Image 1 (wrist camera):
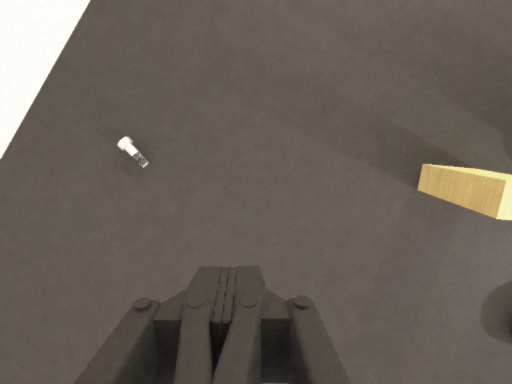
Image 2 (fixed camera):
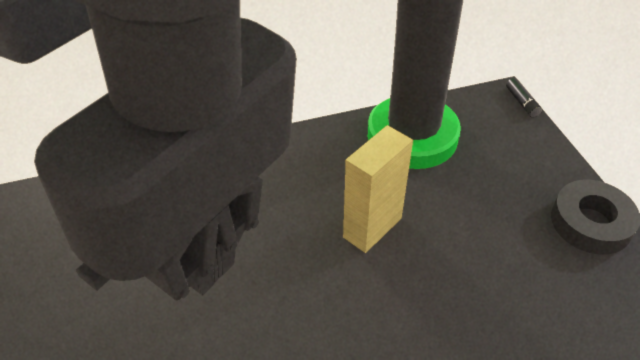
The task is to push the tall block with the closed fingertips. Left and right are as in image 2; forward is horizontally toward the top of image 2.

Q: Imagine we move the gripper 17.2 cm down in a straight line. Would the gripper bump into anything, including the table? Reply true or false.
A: false
